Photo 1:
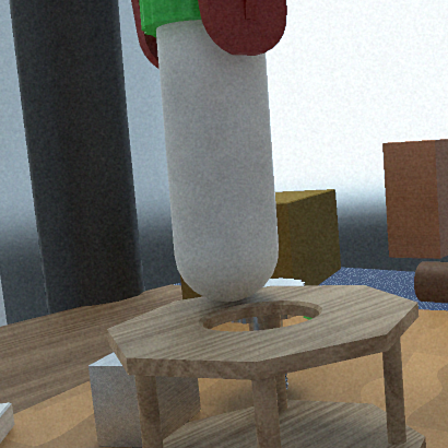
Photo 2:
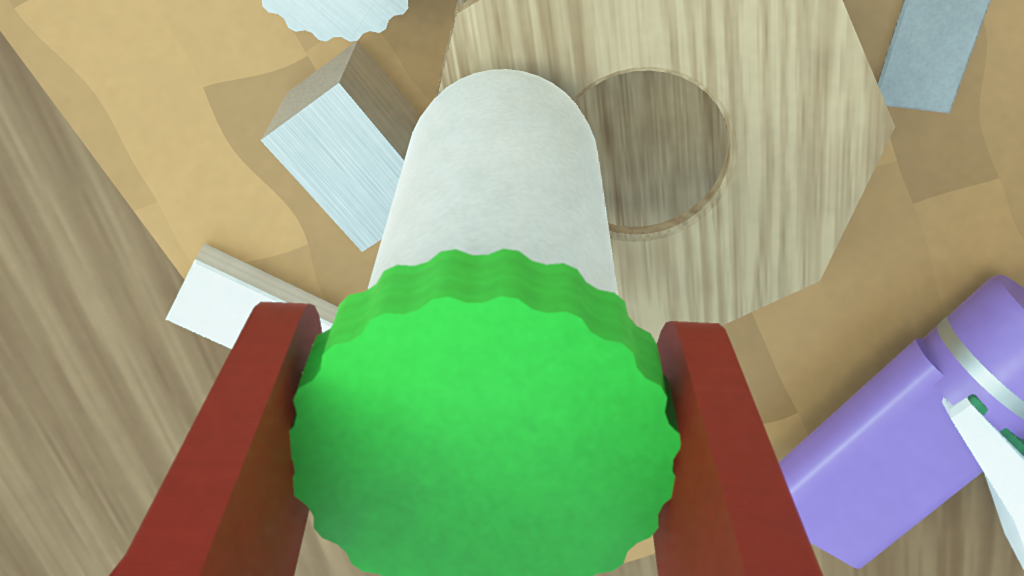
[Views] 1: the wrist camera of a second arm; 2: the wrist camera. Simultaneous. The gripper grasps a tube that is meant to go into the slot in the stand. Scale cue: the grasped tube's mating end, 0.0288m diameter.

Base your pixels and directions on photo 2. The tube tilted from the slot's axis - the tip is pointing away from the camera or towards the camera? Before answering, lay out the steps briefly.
Tip at (505, 132)
50 mm back along its center line: (494, 284)
If it were straight, that would be at (499, 295)
The difference has a component of 10.6 px towards the camera
At about 7.12 px/mm, that's 10.6 / 7.12 = 1.5 mm
Its back end leans asin(1.5 / 50) = 2° that way, so its tip points away from the camera
Answer: away

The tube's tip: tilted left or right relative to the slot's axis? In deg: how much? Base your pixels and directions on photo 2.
0°

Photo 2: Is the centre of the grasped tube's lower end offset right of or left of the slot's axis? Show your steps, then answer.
Tip at (505, 132), slot at (641, 158)
Gap along the axis ≈ 0.2 mm
Pushed straight in, it lands at (505, 132)
Its miss has a component of 132.6 px left
Scale that way ≈ 6.11 px/mm
Offset = 132.6 / 6.11 = 21.7 mm
Answer: left

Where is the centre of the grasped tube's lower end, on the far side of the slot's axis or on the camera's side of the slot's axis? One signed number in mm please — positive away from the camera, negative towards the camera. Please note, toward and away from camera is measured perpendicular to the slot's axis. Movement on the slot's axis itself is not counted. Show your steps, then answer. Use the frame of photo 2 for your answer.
Photo 2: tip at (505, 132), slot at (641, 158)
Photo 1: tip at (230, 299), slot at (261, 314)
Let g be the gap along the axis, d the offset away from photo 2's camera, and s the offset to the right in photo 2
s ≈ -21.7 mm
In photo 2 it looks -9.6 mm out along the axis: 0.42 g + 0.9 d + 0.14 s = -9.6
In photo 1 it looks 5.1 mm out along the axis: 0.97 g - 0.15 d - 0.17 s = 5.1
Solving: g = 0.3 mm, d = -7.4 mm
Answer: -7.4
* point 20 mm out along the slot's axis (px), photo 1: (254, 237)
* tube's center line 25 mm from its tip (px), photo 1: (224, 212)
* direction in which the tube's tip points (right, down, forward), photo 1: [0.05, 0.99, 0.11]
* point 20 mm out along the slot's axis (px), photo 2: (655, 214)
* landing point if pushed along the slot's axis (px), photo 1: (230, 300)

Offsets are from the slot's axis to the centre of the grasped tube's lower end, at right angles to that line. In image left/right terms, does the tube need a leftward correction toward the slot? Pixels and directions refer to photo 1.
No
